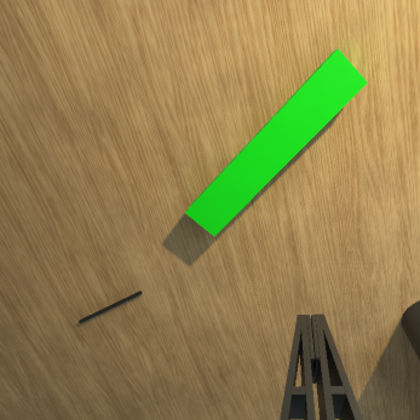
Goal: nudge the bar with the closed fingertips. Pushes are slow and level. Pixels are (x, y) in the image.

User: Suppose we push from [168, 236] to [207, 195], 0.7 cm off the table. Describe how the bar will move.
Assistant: It slides along with almost no turn.
